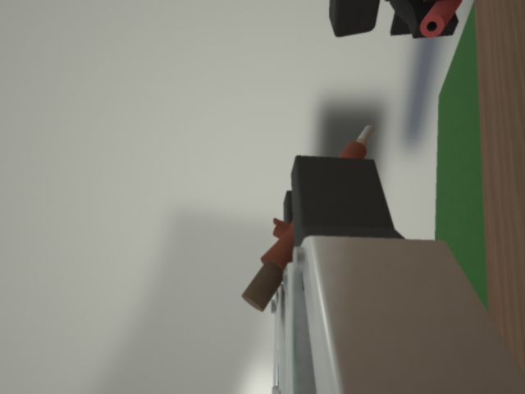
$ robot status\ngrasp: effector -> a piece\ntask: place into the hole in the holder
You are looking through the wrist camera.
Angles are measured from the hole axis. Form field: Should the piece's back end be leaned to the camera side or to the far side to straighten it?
The back end should be leaned 8° to the far side.
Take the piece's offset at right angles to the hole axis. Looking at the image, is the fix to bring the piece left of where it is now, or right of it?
The fix is to bring it left.
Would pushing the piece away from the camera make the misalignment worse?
No
